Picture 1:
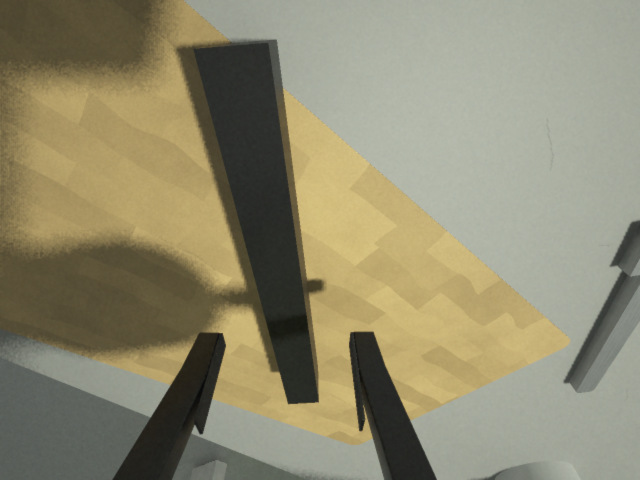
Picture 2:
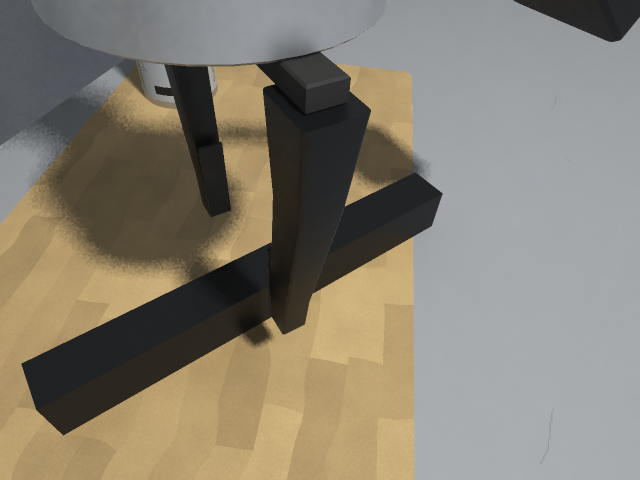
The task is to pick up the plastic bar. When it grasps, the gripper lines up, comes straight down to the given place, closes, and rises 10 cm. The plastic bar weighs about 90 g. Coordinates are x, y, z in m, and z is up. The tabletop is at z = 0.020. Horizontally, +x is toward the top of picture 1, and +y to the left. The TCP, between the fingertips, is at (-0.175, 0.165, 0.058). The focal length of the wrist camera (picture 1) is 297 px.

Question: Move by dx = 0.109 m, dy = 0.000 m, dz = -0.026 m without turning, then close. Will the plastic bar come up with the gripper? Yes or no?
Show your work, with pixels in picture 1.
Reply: Open fingertips: (176, 44) and (360, 48)
Their height above the table: 0.012 m
Way in: clear.
The fingers overlap it by 0.013 m from their tips.
Width at the pads: 0.020 m
Once gripped, the pads press on it head-on.
Weight: about 90 g
Center of mass: (284, 281), 0.098 m horizontally from the middle of where it's gripped
The pads can hold that.
Answer: Yes
